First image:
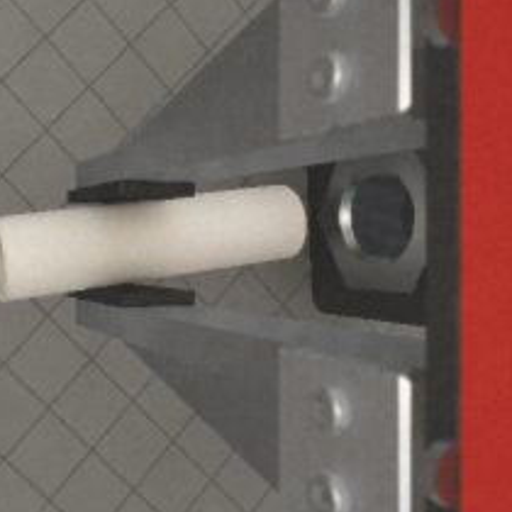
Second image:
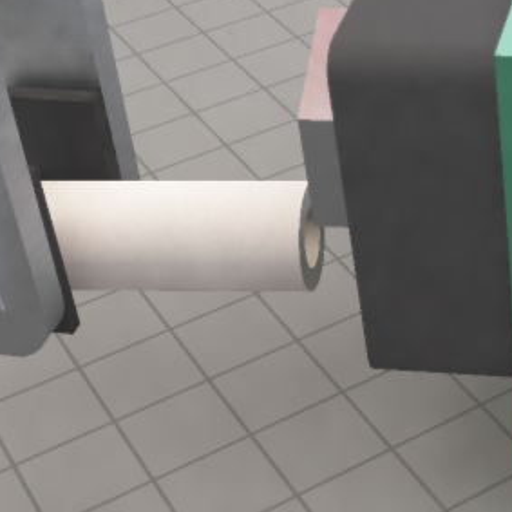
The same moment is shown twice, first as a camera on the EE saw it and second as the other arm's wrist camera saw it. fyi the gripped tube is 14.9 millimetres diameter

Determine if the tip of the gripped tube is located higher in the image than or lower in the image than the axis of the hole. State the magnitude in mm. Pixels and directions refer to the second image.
Lower, 15.9 mm
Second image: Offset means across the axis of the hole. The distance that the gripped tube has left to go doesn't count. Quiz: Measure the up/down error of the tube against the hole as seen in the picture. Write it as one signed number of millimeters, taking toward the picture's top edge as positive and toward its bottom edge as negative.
-15.9 mm
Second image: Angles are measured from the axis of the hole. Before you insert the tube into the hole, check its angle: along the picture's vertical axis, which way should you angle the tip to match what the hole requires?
Down
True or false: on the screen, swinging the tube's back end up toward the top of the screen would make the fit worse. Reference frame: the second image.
False
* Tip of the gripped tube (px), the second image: (312, 236)
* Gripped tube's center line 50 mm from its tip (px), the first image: (49, 252)
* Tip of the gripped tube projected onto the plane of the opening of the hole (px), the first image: (304, 220)
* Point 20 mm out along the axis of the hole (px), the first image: (280, 220)
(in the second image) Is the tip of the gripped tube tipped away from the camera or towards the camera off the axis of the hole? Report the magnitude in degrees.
Away, 4°
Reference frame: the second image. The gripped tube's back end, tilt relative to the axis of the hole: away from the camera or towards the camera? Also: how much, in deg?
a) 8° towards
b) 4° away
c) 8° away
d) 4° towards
d
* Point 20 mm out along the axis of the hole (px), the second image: (184, 109)
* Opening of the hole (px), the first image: (374, 216)
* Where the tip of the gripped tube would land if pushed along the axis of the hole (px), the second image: (352, 238)
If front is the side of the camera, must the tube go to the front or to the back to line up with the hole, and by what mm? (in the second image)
To the front, 10.8 mm.
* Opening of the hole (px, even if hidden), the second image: (335, 115)
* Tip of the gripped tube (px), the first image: (281, 221)
